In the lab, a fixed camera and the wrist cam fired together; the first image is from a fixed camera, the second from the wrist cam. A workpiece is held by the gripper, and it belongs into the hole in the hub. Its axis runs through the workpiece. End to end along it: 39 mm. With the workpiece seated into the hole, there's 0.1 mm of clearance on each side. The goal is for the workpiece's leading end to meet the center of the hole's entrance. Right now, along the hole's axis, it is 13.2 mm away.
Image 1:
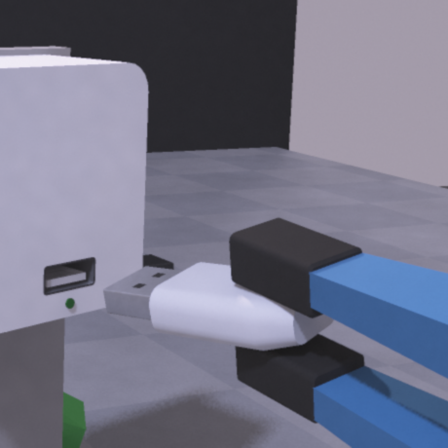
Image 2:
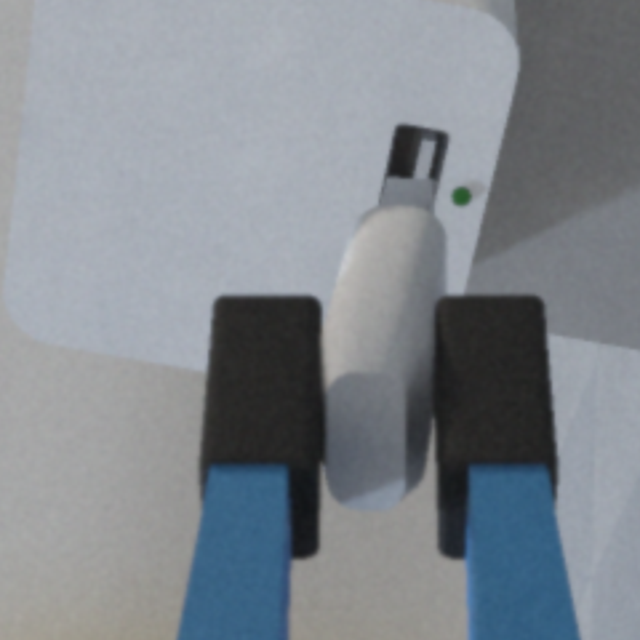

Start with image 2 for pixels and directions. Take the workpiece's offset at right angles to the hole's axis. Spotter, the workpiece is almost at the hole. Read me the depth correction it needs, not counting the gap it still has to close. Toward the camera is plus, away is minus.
-1.2 mm

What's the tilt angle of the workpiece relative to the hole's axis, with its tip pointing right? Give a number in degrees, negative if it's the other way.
4.4

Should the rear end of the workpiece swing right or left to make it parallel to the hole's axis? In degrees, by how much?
right, 4.4 degrees

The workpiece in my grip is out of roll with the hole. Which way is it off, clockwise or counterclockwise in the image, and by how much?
Counterclockwise, by 10.9°.

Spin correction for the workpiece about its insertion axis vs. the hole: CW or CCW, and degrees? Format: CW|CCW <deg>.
CW 10.9

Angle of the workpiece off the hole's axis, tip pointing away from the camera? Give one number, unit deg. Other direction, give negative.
3.9
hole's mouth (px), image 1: (69, 275)
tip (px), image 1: (126, 289)
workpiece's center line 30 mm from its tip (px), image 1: (267, 309)
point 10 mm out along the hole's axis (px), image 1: (108, 286)
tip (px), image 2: (410, 237)
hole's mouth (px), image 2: (410, 186)
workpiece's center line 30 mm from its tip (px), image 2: (377, 388)
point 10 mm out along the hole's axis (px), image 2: (408, 233)
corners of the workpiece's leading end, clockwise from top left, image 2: (386, 176), (435, 178), (433, 297), (386, 294)
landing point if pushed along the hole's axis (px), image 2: (412, 174)
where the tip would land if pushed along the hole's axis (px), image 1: (74, 274)

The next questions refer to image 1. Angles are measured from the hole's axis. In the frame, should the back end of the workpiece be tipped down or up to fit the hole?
down
